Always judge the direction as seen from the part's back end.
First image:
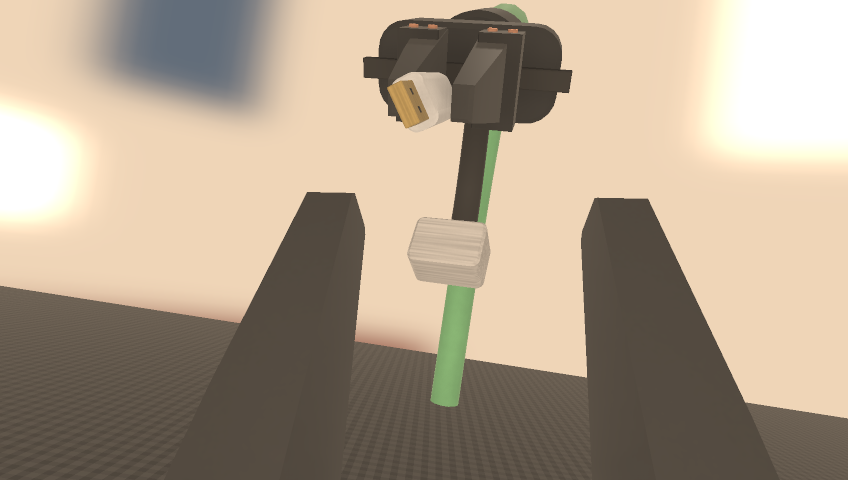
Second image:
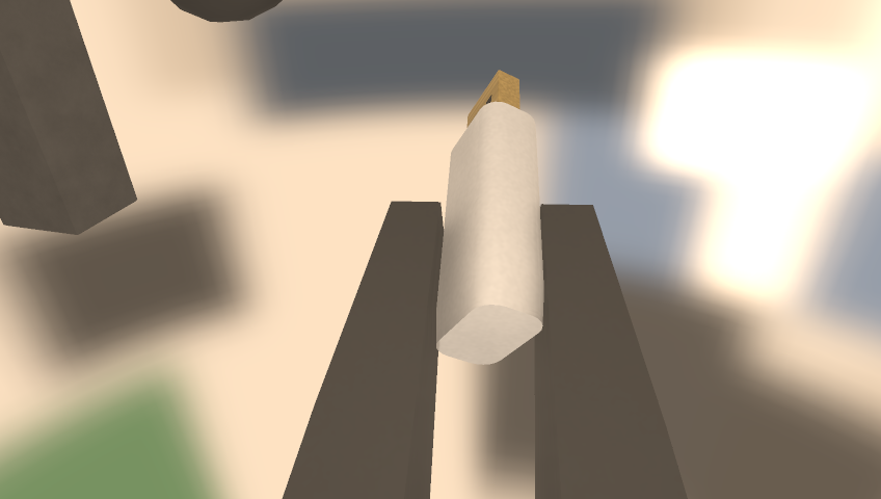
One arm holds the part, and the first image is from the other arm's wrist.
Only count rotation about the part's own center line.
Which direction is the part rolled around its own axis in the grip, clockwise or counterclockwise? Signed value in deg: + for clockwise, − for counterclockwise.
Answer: +29
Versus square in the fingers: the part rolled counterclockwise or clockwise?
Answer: clockwise
